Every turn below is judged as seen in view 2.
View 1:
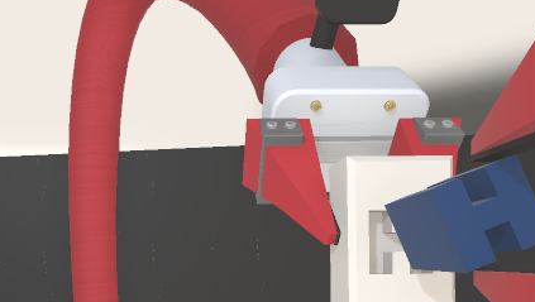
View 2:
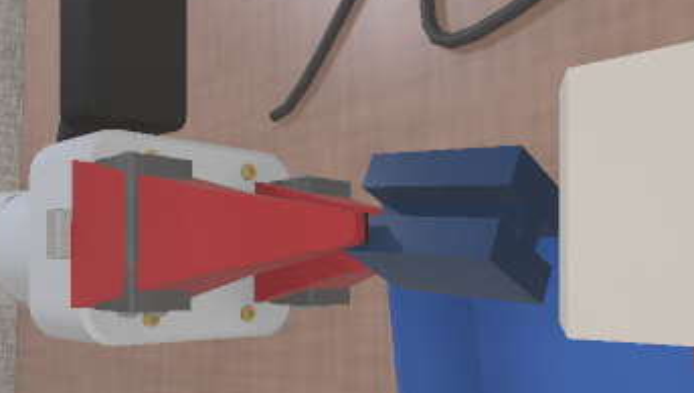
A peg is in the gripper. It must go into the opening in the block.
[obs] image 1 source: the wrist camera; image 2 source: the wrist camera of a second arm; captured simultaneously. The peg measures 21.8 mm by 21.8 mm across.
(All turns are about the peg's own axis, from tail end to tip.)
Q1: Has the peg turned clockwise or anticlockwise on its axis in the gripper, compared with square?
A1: clockwise
